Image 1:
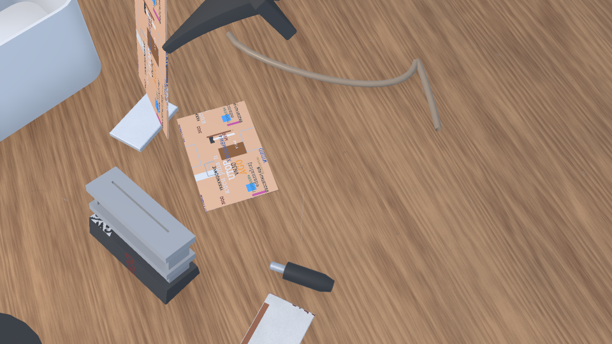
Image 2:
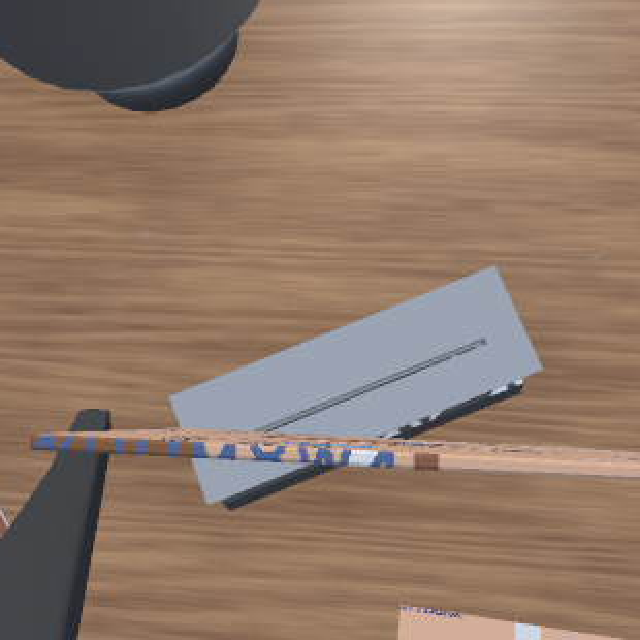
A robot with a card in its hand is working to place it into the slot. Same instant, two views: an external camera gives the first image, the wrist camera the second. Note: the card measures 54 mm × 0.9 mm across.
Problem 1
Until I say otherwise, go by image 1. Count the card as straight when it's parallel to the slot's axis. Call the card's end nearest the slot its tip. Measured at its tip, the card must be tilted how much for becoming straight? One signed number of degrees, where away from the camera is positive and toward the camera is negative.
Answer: +3°

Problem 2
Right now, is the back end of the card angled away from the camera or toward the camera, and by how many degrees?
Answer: Away from the camera, 3 degrees

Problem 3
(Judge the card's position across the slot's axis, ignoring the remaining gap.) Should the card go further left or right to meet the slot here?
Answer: left

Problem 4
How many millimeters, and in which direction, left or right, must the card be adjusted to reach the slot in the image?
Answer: 11.9 mm, left

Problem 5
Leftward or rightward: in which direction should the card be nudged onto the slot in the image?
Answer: Leftward

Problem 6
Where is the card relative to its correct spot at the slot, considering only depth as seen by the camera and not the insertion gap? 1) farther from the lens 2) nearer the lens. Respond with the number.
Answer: 1

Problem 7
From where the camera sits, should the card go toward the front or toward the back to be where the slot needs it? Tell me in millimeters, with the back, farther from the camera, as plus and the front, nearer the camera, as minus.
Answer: -3.0 mm

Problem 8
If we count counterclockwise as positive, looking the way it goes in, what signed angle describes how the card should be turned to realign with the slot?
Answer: 24°
